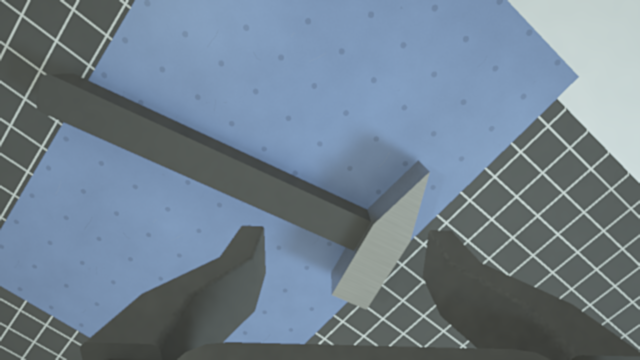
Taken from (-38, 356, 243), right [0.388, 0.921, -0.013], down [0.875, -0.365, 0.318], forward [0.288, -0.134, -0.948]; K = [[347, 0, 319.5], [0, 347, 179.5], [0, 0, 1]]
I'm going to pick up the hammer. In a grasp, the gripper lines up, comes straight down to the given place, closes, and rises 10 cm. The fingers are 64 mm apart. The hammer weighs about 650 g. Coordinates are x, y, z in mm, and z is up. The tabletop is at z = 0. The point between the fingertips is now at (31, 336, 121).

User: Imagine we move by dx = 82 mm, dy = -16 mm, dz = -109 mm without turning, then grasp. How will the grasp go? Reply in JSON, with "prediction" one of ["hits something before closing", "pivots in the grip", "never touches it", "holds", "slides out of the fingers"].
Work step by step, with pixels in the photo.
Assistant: Open fingertips: (315, 272) and (398, 274)
Their height above the table: 12 mm
Way in: clear.
The fingers overlap it by 17 mm from their tips.
Width at the pads: 39 mm
Once gripped, the pads press on it about 5° from head-on.
Weight: about 650 g
Center of mass: (357, 235), 35 mm horizontally from the middle of where it's gripped
That's more twist than the pads can resist.
Answer: {"prediction": "pivots in the grip"}
